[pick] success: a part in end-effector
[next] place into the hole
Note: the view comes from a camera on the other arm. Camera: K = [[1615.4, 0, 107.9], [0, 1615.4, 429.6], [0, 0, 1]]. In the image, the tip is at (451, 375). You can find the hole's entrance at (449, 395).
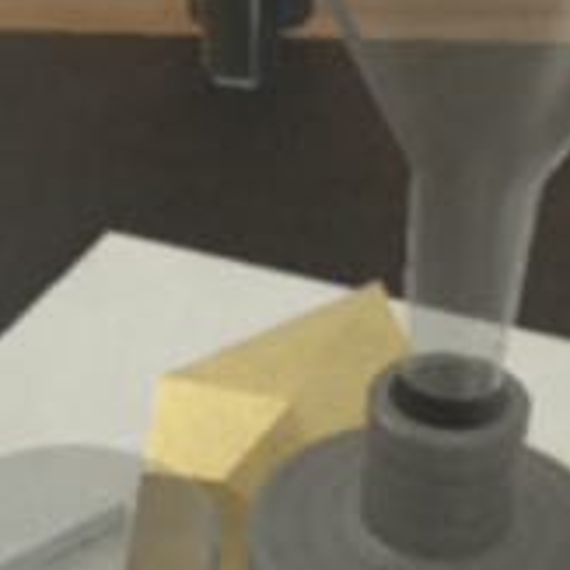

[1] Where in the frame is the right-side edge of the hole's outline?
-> (510, 401)

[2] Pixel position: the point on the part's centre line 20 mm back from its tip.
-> (470, 225)

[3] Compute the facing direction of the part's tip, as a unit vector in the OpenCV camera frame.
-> [0.00, 0.85, 0.53]

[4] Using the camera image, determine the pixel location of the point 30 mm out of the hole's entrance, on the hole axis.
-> (473, 189)

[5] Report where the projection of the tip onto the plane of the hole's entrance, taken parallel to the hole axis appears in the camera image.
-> (444, 435)

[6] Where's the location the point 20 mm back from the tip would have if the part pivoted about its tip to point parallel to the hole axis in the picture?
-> (468, 232)

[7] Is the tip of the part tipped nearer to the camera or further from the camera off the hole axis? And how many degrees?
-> 5.0° nearer

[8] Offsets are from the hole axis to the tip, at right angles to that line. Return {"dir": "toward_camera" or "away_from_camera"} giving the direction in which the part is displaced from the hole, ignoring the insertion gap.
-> {"dir": "toward_camera"}

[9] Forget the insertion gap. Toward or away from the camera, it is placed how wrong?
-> Too much toward the camera
